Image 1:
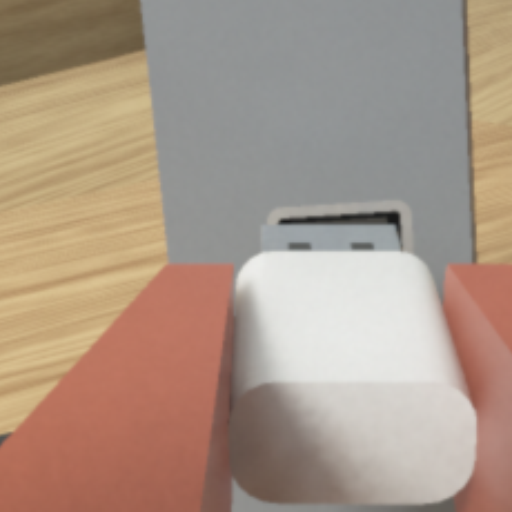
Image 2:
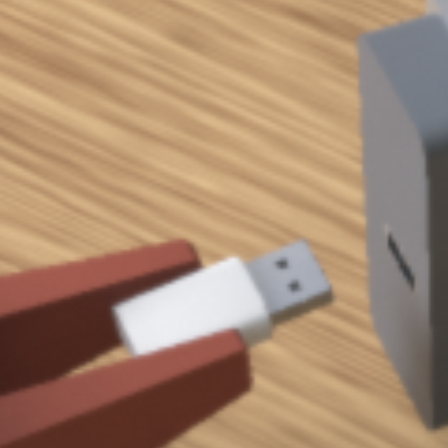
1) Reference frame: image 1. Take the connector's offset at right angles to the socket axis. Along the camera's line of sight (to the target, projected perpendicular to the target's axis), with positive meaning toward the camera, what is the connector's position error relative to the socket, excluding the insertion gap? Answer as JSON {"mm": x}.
{"mm": 3.4}

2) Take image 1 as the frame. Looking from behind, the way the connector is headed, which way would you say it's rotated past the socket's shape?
Clockwise.

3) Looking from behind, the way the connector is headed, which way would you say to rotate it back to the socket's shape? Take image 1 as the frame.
Counterclockwise.

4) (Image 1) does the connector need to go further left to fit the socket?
no

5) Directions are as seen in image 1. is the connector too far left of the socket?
yes

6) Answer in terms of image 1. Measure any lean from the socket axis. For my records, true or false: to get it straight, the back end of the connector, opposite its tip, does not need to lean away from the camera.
True

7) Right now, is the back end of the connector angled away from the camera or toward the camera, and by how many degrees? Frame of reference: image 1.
Away from the camera, 4 degrees

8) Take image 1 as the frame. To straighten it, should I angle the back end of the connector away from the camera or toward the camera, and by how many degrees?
Toward the camera, 4 degrees

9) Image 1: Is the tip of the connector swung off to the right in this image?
No.

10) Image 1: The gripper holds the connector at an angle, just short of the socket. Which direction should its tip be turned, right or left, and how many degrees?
Right, 3 degrees
